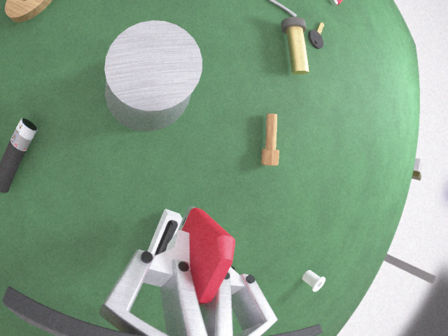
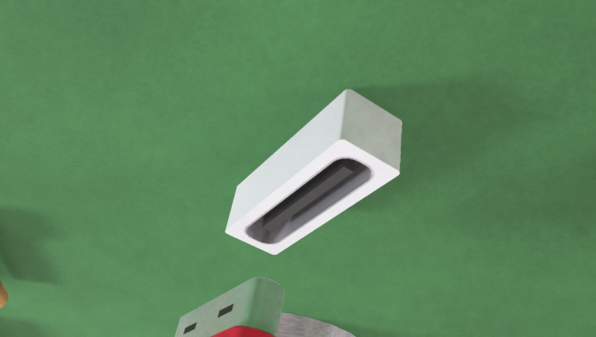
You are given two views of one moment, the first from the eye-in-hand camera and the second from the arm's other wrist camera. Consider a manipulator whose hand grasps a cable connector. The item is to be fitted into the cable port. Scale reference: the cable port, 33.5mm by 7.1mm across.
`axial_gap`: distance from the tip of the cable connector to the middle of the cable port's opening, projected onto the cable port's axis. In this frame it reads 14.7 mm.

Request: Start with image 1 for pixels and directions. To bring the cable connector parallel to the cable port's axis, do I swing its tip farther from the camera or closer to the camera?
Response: closer

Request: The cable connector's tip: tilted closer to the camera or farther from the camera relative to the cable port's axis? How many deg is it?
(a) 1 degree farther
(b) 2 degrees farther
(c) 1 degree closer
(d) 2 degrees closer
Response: b

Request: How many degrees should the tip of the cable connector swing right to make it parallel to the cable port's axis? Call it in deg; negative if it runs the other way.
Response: 2

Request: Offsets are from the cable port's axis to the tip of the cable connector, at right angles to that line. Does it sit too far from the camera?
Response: No.

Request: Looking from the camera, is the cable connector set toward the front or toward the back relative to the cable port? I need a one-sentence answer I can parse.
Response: It is set toward the front.

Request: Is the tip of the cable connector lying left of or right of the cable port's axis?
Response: right

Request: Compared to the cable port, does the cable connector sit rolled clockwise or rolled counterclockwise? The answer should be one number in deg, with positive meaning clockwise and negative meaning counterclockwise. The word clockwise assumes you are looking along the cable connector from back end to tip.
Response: 0

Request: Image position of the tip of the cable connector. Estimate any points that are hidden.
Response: (182, 231)

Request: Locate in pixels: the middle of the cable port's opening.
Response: (165, 241)

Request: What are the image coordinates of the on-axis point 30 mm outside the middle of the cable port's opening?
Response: (173, 268)

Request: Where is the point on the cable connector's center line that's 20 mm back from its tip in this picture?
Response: (192, 247)

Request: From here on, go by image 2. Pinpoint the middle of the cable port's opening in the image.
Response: (303, 205)

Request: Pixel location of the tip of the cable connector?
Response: (228, 304)

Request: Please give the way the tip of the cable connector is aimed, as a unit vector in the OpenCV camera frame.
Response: [0.17, -0.80, 0.57]

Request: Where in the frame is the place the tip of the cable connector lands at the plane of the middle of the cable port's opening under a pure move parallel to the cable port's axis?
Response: (244, 236)

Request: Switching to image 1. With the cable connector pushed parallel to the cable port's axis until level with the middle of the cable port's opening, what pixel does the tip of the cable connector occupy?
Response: (177, 220)

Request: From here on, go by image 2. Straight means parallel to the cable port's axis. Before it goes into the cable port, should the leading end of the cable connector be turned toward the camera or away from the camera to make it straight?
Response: away
